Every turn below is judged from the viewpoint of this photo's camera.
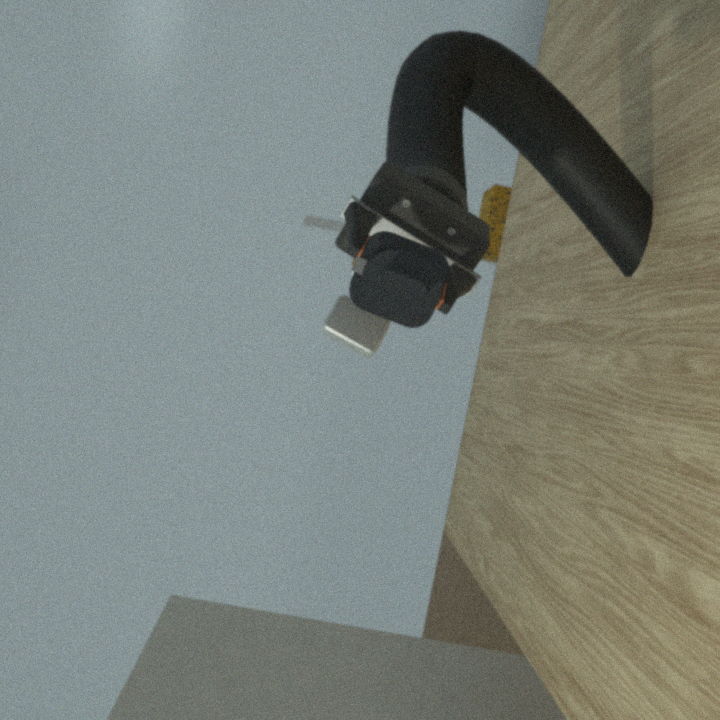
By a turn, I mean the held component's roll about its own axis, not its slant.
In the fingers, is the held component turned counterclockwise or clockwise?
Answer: Counterclockwise
